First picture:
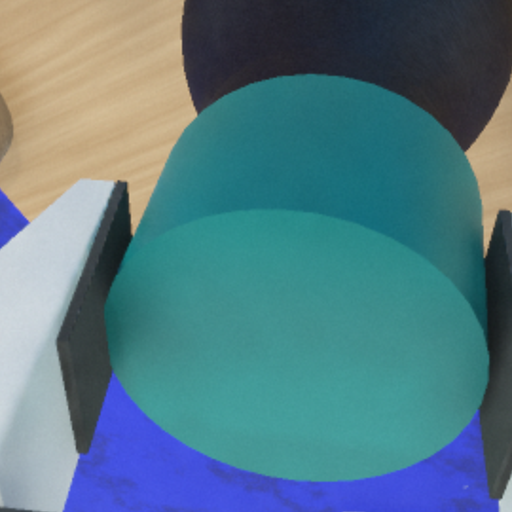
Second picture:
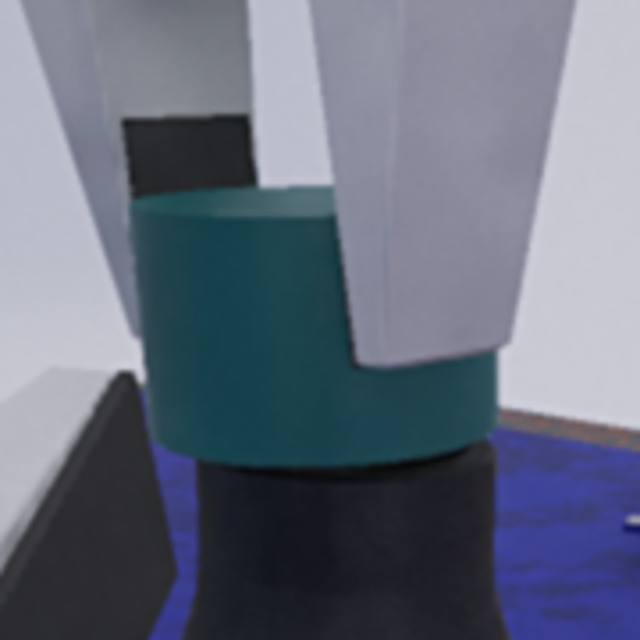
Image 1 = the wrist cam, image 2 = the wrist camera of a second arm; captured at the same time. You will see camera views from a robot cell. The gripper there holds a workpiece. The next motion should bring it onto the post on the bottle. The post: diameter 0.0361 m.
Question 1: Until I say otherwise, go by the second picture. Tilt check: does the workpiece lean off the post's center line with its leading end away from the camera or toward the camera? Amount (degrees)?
away, 1.4 degrees

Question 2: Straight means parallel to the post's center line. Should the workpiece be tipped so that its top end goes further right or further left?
right

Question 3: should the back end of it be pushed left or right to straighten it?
right
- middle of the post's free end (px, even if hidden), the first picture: x=307, y=220
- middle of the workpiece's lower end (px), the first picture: x=315, y=219
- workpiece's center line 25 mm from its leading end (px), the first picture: x=289, y=357
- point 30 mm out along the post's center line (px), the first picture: x=270, y=396
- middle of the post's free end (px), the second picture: x=347, y=442
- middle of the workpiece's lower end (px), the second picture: x=327, y=425
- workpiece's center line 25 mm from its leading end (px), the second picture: x=315, y=210
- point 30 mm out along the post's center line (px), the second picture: x=347, y=183
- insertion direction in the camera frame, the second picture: [-0.04, 0.95, 0.31]
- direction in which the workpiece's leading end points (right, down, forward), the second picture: [0.01, 0.94, 0.34]
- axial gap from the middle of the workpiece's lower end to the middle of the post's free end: 2.0 mm
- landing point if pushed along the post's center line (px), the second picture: x=327, y=442
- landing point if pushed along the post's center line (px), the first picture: x=317, y=209
